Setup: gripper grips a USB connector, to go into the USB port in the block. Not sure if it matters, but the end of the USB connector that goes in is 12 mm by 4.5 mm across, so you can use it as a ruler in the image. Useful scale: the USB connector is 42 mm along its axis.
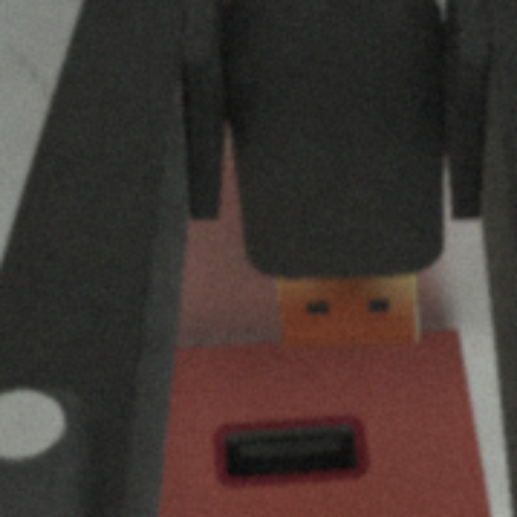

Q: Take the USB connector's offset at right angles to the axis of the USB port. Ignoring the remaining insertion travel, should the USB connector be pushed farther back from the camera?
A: No.
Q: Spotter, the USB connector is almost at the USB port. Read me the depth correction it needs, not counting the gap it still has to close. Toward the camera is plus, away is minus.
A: +3.1 mm
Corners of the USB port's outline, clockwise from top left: (223, 432), (353, 424), (359, 469), (226, 478)
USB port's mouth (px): (290, 451)
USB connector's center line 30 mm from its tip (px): (335, 83)
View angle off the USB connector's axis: 38.4 degrees
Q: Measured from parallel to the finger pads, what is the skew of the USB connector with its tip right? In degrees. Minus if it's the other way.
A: +2.7
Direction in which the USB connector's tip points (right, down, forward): [0.05, 0.76, 0.65]
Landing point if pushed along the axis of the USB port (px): (345, 425)
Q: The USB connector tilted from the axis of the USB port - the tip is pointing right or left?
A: Right
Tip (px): (350, 327)
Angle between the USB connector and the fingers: 82.3 degrees
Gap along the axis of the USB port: 1.68 cm
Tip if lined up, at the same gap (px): (290, 354)
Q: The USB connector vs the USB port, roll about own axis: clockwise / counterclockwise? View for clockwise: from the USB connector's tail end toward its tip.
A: Clockwise
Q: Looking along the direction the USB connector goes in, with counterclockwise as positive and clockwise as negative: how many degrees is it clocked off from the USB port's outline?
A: -5.7°
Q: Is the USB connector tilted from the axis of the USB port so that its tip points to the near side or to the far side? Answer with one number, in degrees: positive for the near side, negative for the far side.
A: +3.4
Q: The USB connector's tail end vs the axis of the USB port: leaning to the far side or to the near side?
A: Far side
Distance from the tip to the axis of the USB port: 0.61 cm
